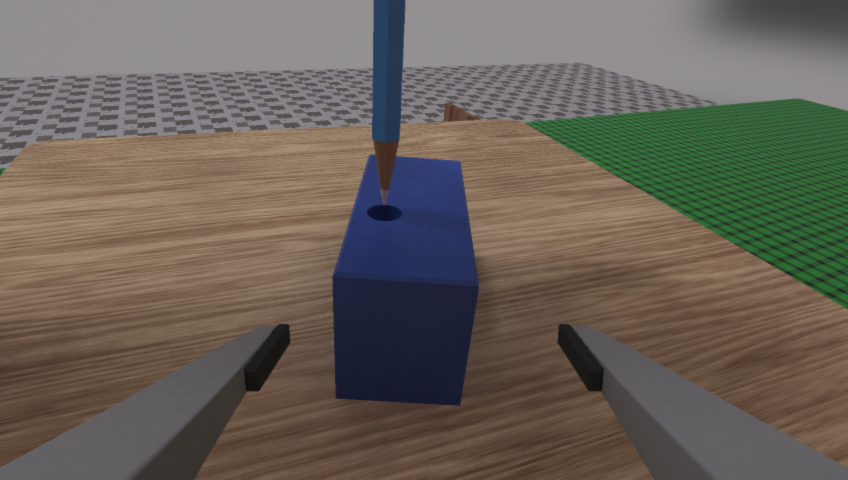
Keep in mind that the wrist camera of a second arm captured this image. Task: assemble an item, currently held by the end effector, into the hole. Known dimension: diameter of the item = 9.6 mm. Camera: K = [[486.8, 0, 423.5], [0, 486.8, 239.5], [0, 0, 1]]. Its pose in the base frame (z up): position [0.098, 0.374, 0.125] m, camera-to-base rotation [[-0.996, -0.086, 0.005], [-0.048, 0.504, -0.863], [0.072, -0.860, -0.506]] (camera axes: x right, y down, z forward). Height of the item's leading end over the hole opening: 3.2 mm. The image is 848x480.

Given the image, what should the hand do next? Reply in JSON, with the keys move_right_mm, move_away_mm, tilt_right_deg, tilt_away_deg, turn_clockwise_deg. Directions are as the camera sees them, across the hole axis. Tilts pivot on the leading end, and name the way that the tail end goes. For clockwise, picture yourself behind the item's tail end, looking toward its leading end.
{"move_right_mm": 0.2, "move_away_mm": 0.0, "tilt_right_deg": 0, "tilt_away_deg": 0, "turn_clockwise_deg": 0}
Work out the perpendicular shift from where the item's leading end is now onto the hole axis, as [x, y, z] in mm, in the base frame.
[-0.2, 0.0, 0.0]
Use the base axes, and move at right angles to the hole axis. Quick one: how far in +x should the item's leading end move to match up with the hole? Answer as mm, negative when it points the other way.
0
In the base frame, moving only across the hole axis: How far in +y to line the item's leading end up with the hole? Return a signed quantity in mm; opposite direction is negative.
0
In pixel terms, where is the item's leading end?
(384, 204)
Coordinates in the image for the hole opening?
(384, 212)
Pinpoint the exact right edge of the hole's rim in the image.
(402, 213)
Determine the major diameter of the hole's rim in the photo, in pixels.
35
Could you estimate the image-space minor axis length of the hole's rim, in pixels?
16
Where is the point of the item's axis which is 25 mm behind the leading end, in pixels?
(386, 131)
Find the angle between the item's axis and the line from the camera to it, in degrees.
63.6
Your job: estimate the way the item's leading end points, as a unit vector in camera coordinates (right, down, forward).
[-0.07, 0.86, 0.50]
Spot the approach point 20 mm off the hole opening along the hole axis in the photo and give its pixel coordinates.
(386, 156)
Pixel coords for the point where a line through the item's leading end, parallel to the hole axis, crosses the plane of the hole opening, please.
(384, 212)
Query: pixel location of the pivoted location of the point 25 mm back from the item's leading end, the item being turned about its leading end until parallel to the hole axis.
(386, 131)
